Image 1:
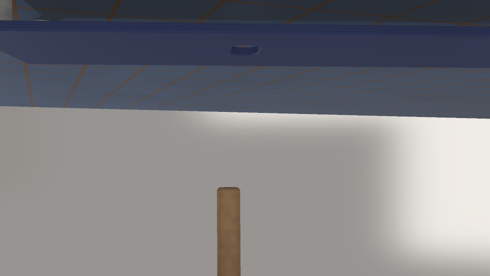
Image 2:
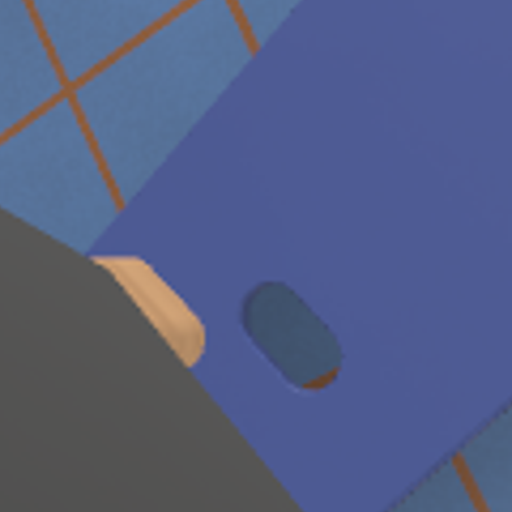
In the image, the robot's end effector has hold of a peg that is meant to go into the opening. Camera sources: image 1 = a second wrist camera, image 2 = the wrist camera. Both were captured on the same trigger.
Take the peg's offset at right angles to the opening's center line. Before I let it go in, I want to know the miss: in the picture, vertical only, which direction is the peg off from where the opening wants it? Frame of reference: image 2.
Up

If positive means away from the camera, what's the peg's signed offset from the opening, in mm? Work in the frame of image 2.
-2.7 mm

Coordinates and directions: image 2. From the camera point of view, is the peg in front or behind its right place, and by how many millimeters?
In front, 2.7 mm

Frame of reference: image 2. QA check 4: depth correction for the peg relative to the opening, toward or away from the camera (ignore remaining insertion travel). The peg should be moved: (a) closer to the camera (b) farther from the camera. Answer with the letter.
b
